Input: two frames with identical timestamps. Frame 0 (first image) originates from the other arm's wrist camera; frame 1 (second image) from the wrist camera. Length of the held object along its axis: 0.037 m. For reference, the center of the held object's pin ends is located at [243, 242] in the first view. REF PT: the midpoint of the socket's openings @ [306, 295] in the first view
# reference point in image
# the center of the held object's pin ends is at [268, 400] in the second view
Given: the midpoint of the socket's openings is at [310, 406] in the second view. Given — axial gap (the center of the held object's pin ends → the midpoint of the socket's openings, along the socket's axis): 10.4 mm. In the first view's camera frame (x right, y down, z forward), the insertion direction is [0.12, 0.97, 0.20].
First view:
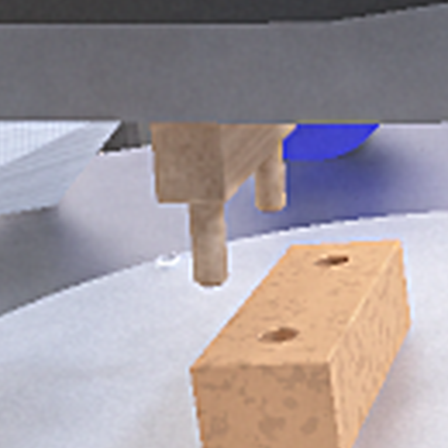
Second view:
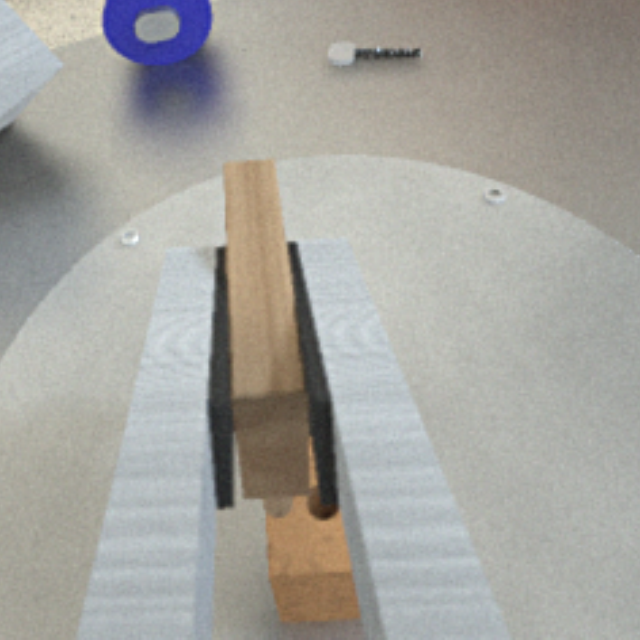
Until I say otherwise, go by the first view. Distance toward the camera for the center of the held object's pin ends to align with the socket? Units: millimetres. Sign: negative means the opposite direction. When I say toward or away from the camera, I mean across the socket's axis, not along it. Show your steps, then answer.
The first view: leading end at [243, 242], socket at [306, 295]
The second view: leading end at [268, 400], socket at [310, 406]
Let g be the gap along the axis, d the offset away from the first view's camera, and s the offset to the right in the first view
s ≈ -8.2 mm
In the first view it looks 9.0 mm out along the axis: 0.95 g + 0.32 d + 0.01 s = 9.0
In the second view it looks 1.7 mm out along the axis: 0.54 g + 0.81 d + 0.22 s = 1.7
Solving: g = 10.4 mm, d = -2.6 mm
Answer: -2.6
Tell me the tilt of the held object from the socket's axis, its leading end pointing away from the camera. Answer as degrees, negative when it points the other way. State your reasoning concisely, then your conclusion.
If it were straight, the held object would be seen about 74° from end-on
It's seen about 71° from end-on
Its top leans 74 - 71 = 3° toward the camera, so its leading end points away from the camera
Answer: 3
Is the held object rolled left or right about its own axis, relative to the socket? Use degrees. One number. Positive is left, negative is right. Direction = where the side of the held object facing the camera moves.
-1
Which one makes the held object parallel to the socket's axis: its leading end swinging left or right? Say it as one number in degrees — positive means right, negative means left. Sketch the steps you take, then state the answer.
Leading end at [243, 242]
10 mm back along its center line: [239, 178]
If it were straight, that would be at [234, 178]
The difference has a component of 5.1 px right
At about 6.86 px/mm, that's 5.1 / 6.86 = 0.7 mm
Its top leans asin(0.7 / 10) = 4° that way, so its leading end points left
Answer: 4
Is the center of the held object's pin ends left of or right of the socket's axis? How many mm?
left, 8.2 mm
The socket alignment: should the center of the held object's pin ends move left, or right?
right
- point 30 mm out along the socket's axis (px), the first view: [280, 103]
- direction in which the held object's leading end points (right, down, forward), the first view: [0.03, 0.97, 0.23]
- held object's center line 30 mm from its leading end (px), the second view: [259, 284]
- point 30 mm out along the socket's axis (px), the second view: [291, 296]
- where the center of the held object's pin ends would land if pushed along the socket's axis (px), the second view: [276, 436]
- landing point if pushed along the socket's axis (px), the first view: [253, 308]
